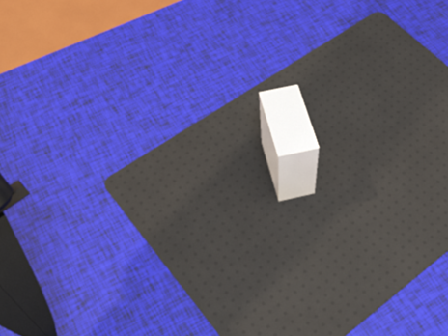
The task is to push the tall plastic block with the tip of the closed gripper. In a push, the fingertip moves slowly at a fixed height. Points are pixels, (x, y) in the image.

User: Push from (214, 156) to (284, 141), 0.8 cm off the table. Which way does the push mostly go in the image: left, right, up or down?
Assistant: right

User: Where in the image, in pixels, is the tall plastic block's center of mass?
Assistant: (287, 144)

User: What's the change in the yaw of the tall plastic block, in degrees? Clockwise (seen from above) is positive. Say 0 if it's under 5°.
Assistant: 30
